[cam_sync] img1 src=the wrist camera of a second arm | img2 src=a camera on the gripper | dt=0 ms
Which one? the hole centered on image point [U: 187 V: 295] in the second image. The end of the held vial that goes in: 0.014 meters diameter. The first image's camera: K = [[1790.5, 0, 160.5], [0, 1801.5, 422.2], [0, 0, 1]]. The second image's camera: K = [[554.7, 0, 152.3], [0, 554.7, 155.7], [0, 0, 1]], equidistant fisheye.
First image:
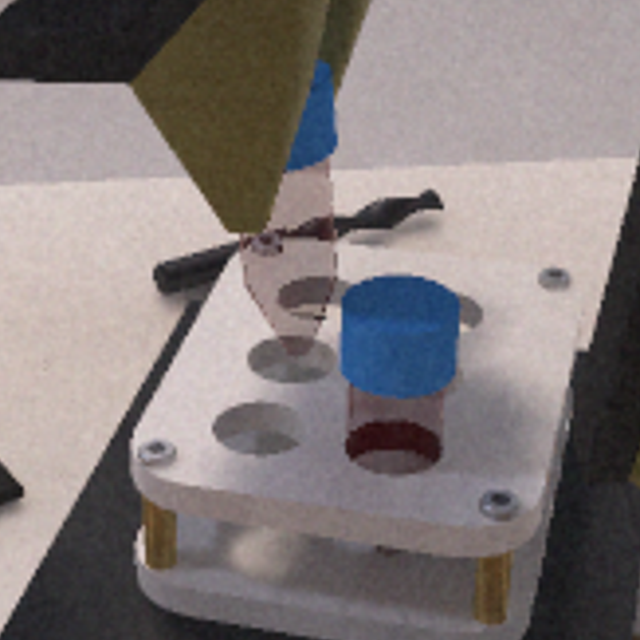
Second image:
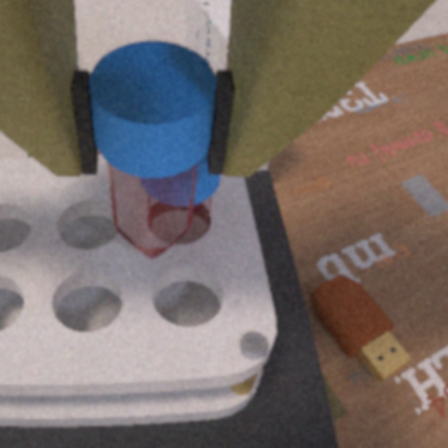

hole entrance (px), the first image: [260, 428]
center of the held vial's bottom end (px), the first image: [298, 350]
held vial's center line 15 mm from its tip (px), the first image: [289, 262]
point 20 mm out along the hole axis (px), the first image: [260, 313]
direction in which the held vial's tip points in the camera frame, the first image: [0.13, 0.84, 0.53]
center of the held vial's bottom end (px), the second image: [152, 251]
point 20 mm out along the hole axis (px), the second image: [191, 235]
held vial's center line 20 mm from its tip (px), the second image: [152, 188]
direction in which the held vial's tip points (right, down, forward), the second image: [0.00, 0.65, 0.76]
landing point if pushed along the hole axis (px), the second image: [153, 280]
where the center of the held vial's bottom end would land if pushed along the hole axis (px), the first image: [297, 408]
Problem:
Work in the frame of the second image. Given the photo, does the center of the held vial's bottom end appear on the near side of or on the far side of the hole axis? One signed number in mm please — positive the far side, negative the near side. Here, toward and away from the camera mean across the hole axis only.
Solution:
4
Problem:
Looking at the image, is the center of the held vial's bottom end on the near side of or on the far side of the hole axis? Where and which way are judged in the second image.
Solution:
far side
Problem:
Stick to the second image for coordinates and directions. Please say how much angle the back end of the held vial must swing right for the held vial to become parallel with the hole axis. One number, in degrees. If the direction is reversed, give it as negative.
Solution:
-1
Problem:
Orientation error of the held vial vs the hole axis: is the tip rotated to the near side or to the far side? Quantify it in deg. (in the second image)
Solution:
far side, 6°
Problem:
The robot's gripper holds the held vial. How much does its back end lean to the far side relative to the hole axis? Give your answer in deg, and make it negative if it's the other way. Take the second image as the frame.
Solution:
-6
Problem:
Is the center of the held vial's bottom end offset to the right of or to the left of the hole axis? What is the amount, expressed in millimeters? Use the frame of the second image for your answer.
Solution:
left, 7 mm
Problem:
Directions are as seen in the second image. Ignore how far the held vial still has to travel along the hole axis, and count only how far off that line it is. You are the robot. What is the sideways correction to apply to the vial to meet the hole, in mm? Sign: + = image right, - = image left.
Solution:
+7 mm
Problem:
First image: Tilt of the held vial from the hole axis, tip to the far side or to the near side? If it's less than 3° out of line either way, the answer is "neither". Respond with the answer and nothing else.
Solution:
neither
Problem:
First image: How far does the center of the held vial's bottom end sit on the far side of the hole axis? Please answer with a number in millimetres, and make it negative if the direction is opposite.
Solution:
6
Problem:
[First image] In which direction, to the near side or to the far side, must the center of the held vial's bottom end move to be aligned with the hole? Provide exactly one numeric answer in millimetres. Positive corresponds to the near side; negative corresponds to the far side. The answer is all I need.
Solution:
6
